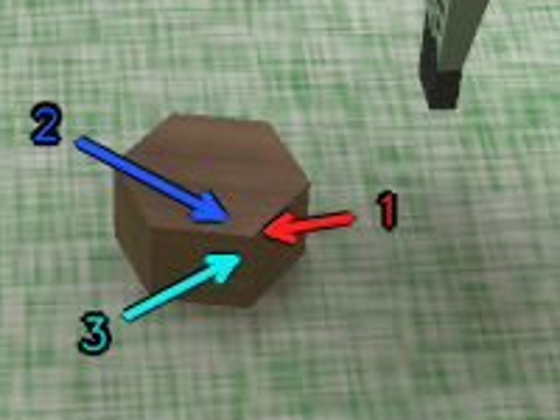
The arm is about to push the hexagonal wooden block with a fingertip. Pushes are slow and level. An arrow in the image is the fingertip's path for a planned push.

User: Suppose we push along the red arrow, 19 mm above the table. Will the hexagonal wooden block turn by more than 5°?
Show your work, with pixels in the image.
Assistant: The push goes from (349, 217) to (268, 230).
In the image, it goes mostly left.
The center of mass is at (210, 209). Projected to the push's height, it's at (210, 196).
The push's line passes below the center of mass.
Pushing left, below the center of mass, turns it clockwise.
Answer: Yes.
